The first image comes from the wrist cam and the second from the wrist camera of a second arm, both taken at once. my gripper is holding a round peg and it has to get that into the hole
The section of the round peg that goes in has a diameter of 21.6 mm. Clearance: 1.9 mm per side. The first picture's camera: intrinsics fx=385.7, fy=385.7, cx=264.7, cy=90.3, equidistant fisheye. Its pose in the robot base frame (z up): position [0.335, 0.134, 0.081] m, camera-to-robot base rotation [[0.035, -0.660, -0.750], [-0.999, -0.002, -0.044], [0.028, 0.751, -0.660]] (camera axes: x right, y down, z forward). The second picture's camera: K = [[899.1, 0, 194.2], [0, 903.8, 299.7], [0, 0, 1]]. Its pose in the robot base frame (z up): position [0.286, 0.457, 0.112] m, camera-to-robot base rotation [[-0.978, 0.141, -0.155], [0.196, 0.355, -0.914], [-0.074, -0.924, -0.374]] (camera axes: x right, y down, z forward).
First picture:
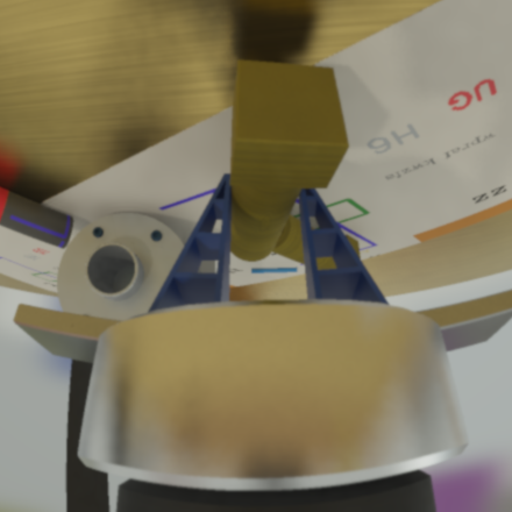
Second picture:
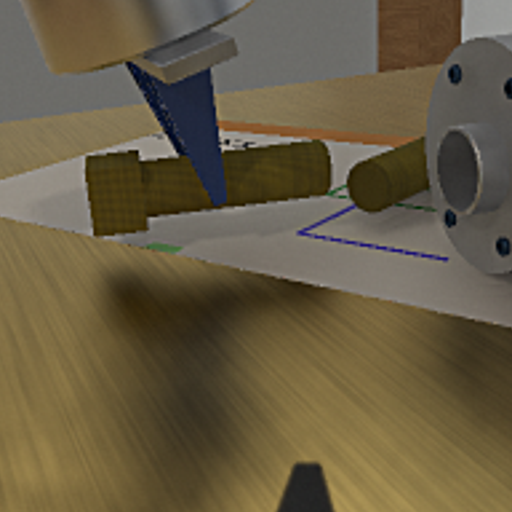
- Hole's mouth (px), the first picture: (110, 268)
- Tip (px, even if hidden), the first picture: (250, 239)
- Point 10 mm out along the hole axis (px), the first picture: (103, 262)
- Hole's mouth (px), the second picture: (457, 171)
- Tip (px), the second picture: (326, 167)
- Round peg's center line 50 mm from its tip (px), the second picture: (197, 182)
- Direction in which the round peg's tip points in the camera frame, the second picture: [0.99, -0.13, 0.05]
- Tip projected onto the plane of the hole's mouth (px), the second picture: (367, 161)
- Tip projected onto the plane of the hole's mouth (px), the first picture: (252, 251)

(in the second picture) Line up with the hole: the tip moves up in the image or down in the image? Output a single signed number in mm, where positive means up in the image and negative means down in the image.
-7.6

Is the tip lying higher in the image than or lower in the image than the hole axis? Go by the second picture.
Higher

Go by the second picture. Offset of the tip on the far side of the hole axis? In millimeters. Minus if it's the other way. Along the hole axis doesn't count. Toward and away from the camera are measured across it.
+68.6

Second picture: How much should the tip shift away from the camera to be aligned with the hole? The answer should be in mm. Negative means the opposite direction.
-68.6

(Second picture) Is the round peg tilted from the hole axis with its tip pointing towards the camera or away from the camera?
Towards

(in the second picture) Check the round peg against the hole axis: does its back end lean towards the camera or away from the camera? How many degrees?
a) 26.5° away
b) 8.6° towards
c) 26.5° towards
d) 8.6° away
d

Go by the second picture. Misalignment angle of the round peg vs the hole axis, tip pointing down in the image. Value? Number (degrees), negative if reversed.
+0.9
